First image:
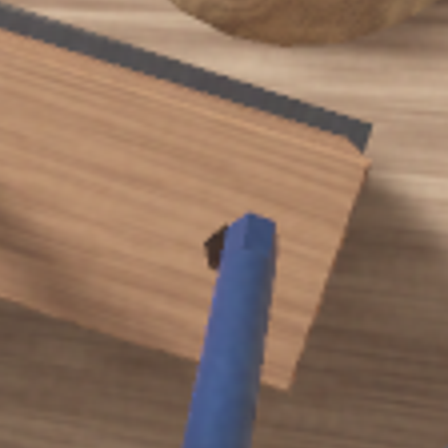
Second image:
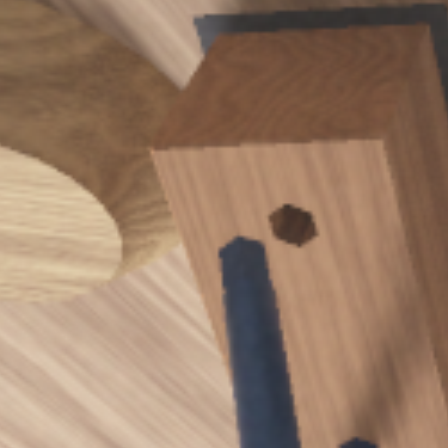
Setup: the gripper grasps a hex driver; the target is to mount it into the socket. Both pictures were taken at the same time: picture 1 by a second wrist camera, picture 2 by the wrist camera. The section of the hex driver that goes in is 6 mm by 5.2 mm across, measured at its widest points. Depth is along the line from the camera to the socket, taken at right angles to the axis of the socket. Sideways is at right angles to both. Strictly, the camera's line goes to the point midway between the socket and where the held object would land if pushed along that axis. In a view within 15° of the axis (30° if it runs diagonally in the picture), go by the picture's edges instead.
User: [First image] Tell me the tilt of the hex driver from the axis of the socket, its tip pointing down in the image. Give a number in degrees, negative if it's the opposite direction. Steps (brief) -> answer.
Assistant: Tip at (253, 234)
30 mm back along its center line: (230, 368)
If it were straight, that would be at (267, 280)
The difference has a component of 92.4 px down in the image
At about 10.19 px/mm, that's 92.4 / 10.19 = 9.1 mm
Its tail end leans asin(9.1 / 30) = 18° that way, so its tip points up in the image
Final answer: -18
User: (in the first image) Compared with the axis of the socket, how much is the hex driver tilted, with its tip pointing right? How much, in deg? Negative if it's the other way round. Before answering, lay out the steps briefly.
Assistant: Tip at (253, 234)
30 mm back along its center line: (230, 368)
If it were straight, that would be at (267, 280)
The difference has a component of 33.9 px left
At about 10.6 px/mm, that's 33.9 / 10.6 = 3.2 mm
Its tail end leans asin(3.2 / 30) = 6° that way, so its tip points right
Final answer: +6
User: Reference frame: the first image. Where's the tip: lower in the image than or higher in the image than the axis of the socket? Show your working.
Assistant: Tip at (253, 234), socket at (230, 251)
Gap along the axis ≈ 8.2 mm
Pushed straight in, it lands at (250, 223)
Its miss has a component of 27.5 px up in the image
Scale that way ≈ 8.42 px/mm
Offset = 27.5 / 8.42 = 3.3 mm
Final answer: higher
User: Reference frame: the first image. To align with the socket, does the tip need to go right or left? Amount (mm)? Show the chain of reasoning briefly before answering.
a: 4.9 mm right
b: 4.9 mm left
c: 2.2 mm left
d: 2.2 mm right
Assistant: Tip at (253, 234), socket at (230, 251)
Gap along the axis ≈ 8.2 mm
Pushed straight in, it lands at (250, 223)
Its miss has a component of 19.5 px right
Scale that way ≈ 8.69 px/mm
Offset = 19.5 / 8.69 = 2.2 mm
Final answer: c
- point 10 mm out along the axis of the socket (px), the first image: (233, 265)
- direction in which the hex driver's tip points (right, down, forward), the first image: [0.22, -0.44, 0.87]
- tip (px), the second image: (243, 255)
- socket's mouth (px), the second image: (293, 225)
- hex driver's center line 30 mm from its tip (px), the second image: (263, 398)
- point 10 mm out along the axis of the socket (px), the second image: (273, 269)
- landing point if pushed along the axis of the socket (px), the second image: (260, 219)
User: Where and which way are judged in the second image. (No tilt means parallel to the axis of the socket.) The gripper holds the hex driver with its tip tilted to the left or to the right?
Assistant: The tip is tilted to the left.
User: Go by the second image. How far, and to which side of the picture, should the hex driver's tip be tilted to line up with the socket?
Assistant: 16° to the right
